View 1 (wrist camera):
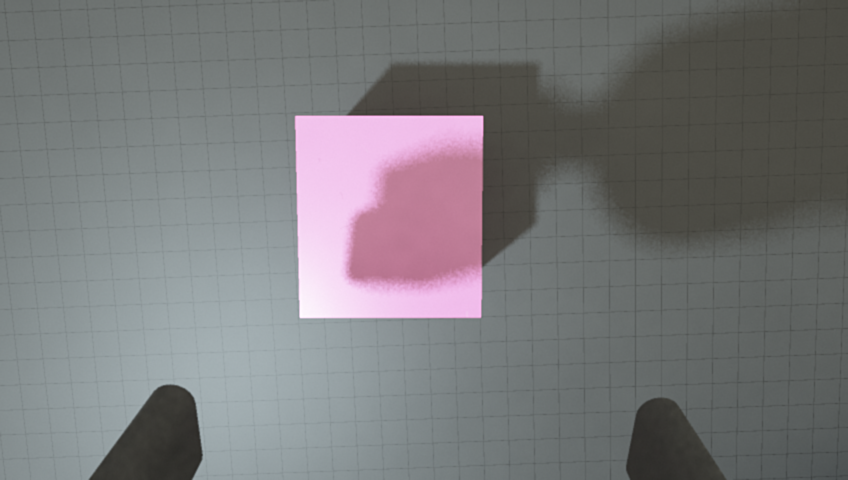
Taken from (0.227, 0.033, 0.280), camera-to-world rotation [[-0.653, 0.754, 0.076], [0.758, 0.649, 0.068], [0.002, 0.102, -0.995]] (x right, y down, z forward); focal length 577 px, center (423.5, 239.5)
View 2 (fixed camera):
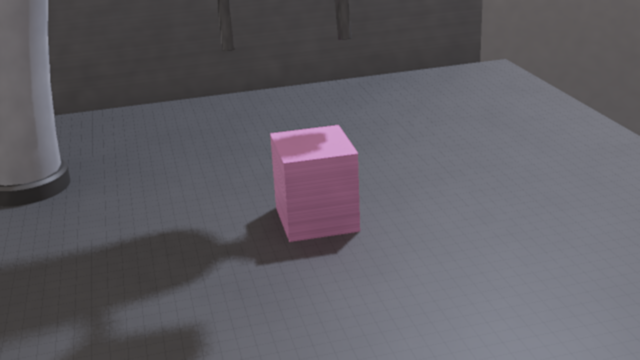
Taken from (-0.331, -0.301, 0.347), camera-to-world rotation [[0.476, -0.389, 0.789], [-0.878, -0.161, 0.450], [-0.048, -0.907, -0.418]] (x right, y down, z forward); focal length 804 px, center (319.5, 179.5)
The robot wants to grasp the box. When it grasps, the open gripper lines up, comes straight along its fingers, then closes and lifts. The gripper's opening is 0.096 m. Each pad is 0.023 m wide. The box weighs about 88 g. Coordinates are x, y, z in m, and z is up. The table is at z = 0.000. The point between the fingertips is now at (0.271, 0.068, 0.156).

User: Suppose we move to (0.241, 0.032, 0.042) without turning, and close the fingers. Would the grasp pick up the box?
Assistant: Yes.
